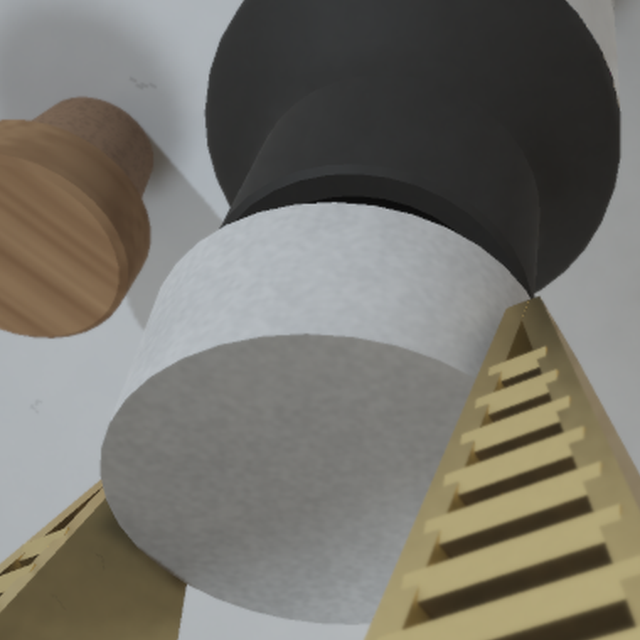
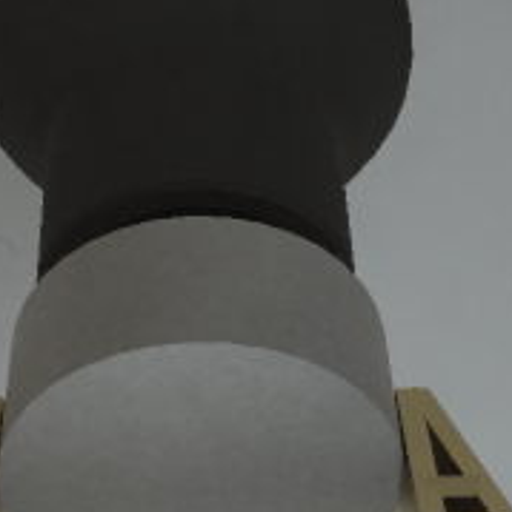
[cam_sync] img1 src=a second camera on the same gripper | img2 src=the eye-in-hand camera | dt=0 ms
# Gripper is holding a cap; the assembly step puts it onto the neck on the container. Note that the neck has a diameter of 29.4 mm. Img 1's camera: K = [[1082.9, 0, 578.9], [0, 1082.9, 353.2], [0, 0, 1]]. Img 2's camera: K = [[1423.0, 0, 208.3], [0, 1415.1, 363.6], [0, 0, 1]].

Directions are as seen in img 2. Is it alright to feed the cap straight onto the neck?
No. Swing the cap's back end 6.1 deg away from the camera, pivoting on its leading end. Then push it straight on.
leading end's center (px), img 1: (355, 362)
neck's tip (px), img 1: (369, 314)
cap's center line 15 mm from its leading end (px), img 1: (333, 499)
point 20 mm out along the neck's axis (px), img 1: (327, 467)
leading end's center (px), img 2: (199, 359)
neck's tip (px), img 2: (196, 300)
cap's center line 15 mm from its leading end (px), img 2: (201, 487)
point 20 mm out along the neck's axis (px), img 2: (200, 478)
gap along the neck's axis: 7.0 mm
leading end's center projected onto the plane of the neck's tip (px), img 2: (197, 300)
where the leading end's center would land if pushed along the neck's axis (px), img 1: (368, 314)
